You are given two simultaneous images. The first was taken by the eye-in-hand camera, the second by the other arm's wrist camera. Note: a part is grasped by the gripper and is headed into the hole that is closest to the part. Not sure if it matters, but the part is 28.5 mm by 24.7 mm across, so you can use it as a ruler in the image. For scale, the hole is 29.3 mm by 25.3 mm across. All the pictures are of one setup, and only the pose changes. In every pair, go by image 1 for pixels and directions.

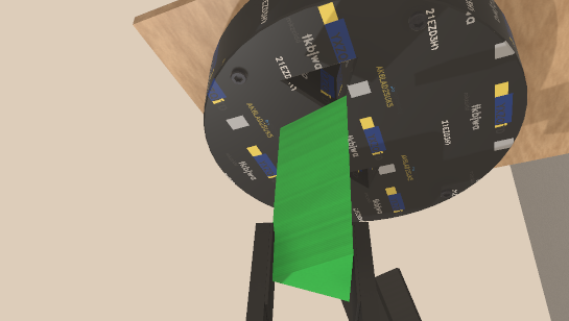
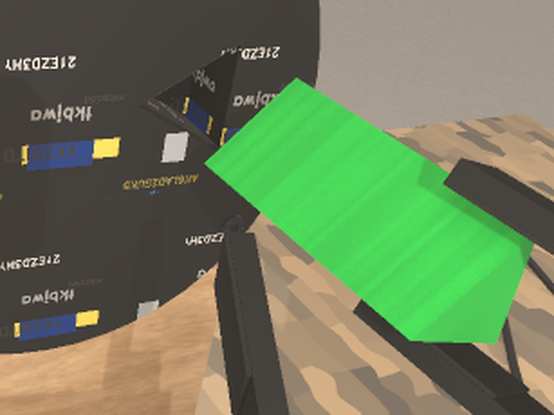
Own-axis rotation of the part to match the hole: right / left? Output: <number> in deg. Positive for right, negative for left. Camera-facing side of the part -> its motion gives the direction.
12

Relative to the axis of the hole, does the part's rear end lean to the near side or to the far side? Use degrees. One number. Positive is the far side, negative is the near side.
-6

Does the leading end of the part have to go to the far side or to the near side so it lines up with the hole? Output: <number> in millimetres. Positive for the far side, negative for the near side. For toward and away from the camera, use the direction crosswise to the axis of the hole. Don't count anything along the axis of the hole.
3.1
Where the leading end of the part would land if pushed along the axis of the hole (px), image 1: (322, 80)

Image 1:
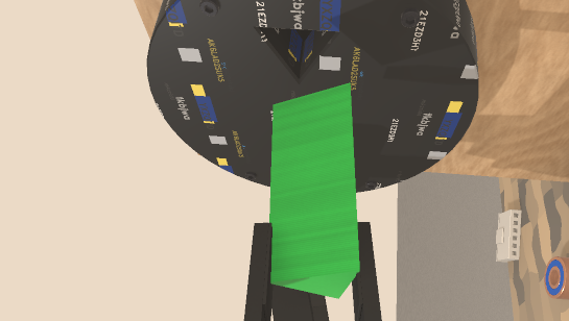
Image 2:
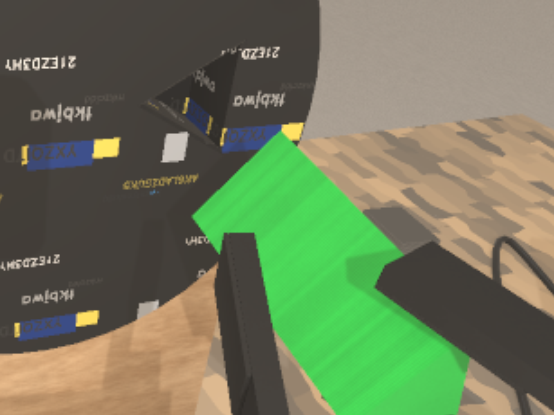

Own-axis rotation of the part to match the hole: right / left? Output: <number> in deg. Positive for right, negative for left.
21

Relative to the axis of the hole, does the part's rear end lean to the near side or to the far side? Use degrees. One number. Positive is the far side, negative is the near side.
-1

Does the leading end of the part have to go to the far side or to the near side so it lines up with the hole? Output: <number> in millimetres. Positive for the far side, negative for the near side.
2.0
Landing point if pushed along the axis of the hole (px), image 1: (325, 49)
